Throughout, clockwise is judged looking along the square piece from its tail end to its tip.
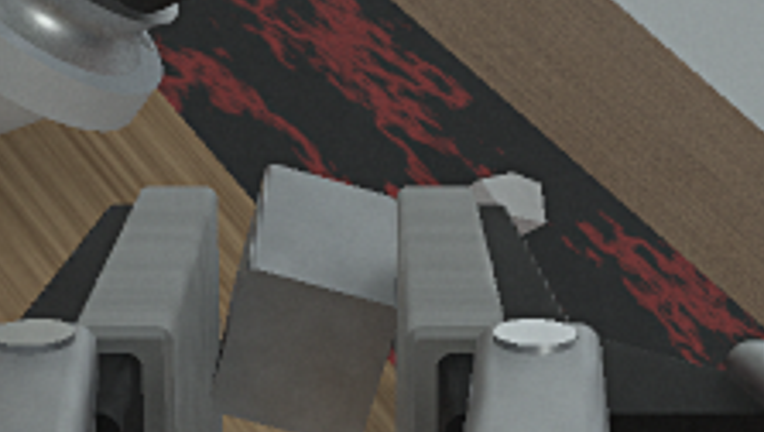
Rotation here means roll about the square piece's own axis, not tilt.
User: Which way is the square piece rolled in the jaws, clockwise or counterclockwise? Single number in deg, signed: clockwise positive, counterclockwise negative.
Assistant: +16.2
